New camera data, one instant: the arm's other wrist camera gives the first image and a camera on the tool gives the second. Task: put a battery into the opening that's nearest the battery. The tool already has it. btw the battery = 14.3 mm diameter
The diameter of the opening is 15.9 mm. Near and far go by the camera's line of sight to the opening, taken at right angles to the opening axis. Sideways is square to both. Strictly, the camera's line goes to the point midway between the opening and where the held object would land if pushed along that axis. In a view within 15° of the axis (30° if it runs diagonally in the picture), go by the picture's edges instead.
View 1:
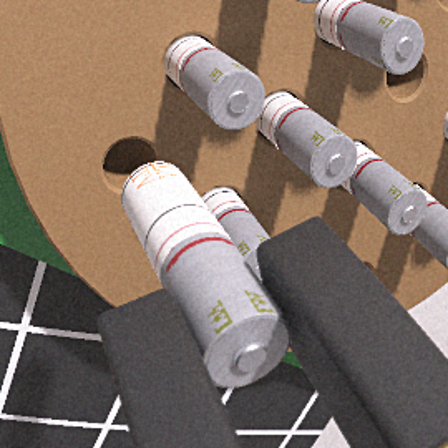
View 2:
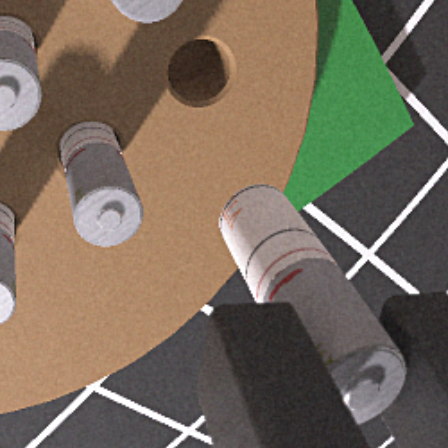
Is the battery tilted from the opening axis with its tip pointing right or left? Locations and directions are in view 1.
left
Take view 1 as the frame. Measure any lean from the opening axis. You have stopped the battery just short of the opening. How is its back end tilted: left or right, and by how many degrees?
Right, 2°
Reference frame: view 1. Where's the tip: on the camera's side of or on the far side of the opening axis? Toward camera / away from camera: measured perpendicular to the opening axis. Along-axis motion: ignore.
camera's side
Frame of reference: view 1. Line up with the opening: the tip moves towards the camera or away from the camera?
away
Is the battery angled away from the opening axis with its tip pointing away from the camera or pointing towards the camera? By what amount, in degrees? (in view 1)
3° towards
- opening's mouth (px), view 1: (131, 166)
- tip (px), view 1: (153, 192)
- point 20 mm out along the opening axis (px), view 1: (148, 198)
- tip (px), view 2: (254, 217)
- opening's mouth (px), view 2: (200, 72)
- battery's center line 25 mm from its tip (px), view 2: (299, 288)
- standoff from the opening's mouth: 44 mm
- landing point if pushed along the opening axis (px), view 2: (196, 130)
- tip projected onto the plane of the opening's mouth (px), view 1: (112, 120)
